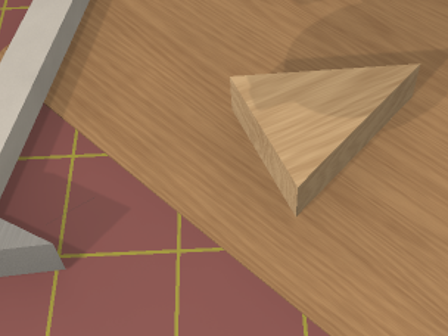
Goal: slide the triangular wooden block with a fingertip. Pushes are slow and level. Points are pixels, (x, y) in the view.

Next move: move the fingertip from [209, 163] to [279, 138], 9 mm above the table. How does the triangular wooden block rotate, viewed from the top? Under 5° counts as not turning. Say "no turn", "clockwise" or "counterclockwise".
no turn
